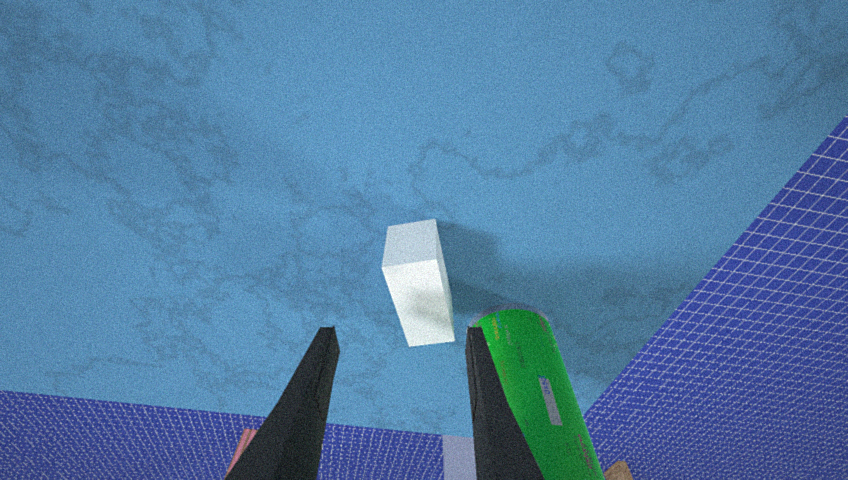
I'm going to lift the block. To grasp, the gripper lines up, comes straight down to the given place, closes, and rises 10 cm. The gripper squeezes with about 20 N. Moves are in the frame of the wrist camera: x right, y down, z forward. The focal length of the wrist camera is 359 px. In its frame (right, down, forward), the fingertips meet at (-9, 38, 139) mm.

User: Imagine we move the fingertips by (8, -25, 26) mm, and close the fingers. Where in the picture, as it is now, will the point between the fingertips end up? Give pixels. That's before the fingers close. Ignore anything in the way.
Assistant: (423, 268)

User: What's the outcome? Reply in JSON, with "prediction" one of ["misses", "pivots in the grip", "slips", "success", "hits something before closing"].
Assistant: {"prediction": "success"}

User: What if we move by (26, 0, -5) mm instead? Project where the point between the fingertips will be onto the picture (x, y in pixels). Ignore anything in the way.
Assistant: (470, 342)

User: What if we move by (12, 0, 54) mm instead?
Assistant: (430, 311)

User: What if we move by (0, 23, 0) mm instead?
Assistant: (401, 398)

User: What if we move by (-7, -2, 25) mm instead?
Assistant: (389, 320)

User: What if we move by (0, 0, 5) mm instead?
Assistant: (402, 335)

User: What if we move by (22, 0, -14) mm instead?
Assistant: (460, 349)

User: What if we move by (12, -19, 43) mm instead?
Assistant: (430, 277)
